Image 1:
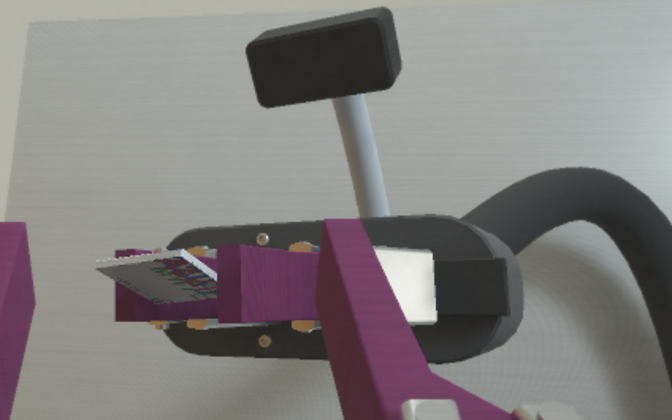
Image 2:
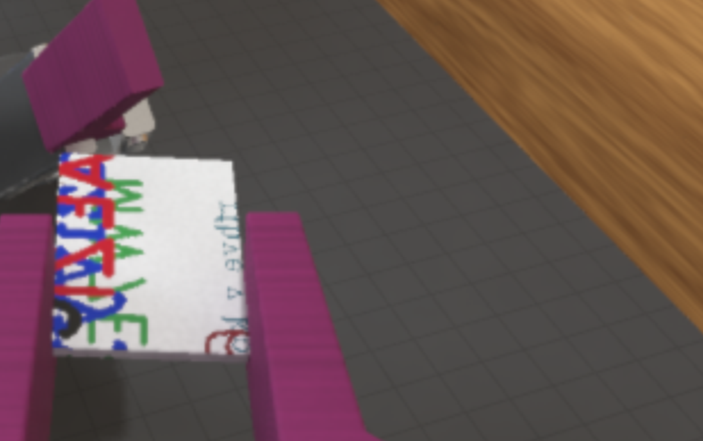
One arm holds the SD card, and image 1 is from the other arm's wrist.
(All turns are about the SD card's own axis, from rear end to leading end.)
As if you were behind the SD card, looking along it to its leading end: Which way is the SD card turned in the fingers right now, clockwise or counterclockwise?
Clockwise
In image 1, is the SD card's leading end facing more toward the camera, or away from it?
Toward
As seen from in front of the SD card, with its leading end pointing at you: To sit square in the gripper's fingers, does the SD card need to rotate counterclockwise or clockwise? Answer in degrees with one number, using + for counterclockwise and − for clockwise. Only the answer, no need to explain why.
-6
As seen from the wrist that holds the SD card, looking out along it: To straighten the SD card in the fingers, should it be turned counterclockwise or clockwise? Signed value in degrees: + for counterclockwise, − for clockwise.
6
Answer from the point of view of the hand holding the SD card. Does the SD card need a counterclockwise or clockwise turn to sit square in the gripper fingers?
Counterclockwise
